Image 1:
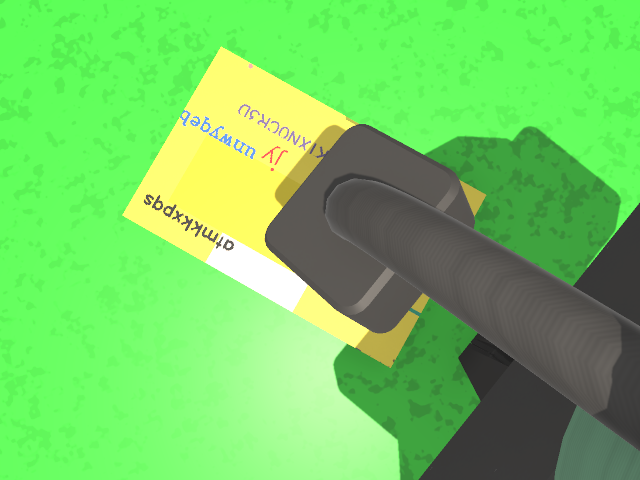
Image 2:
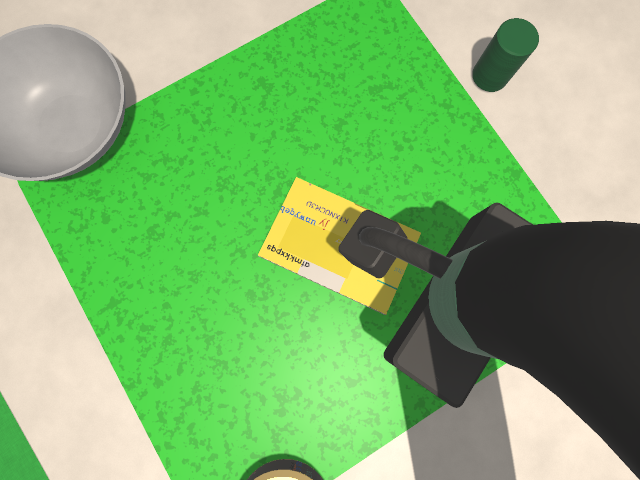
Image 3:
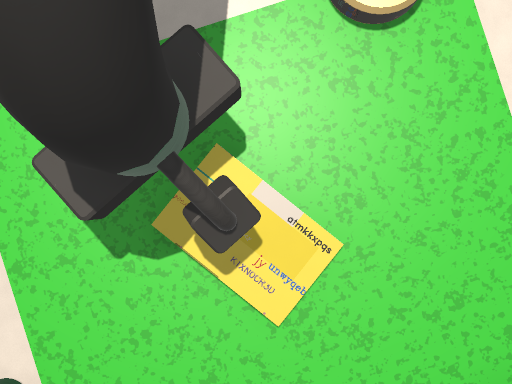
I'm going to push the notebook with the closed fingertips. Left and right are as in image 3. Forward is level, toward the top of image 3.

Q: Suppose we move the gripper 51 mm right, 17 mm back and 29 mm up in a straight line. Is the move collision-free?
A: Yes.
